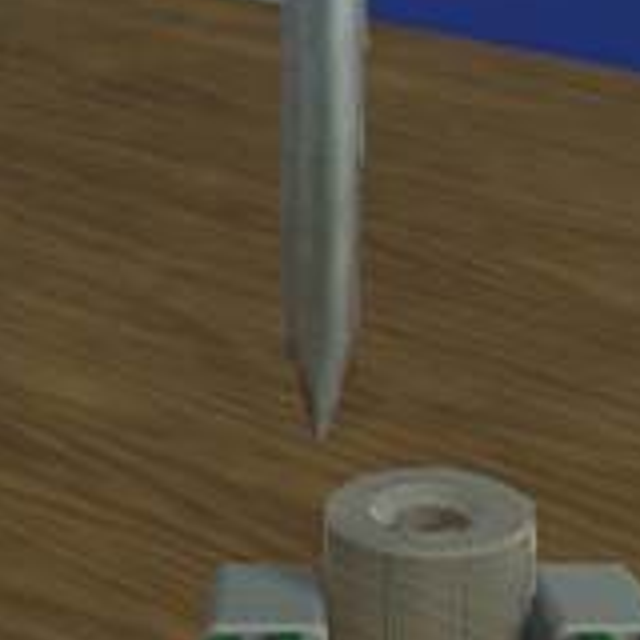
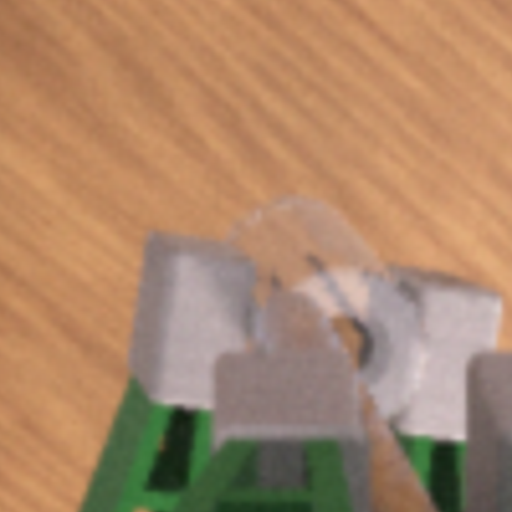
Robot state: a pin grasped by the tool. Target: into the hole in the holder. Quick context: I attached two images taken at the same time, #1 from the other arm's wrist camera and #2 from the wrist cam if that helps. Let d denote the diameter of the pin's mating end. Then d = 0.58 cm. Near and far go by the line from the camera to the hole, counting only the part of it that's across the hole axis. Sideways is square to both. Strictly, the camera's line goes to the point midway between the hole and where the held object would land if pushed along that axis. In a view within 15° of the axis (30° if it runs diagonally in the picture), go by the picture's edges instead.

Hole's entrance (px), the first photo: (429, 506)
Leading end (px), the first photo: (319, 436)
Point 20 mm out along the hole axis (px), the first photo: (435, 241)
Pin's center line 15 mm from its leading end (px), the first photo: (321, 248)
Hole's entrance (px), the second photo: (343, 351)
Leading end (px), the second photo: (275, 292)
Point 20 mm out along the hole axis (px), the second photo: (390, 427)
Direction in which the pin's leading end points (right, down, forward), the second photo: [-0.12, -0.21, 0.97]
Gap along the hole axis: 3.5 mm
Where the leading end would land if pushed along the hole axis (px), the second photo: (270, 281)
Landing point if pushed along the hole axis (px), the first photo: (320, 478)
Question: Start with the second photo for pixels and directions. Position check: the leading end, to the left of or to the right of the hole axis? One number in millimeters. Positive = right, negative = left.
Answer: -2.5
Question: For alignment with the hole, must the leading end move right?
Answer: Yes
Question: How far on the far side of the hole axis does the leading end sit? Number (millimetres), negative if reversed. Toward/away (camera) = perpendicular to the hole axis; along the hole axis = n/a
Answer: -9.3
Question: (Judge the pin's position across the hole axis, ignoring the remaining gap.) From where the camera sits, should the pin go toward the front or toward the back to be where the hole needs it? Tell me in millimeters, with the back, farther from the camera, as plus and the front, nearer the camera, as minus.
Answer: +9.3 mm
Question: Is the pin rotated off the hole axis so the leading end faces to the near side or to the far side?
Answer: Near side
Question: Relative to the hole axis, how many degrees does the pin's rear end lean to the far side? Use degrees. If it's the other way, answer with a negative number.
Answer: 2
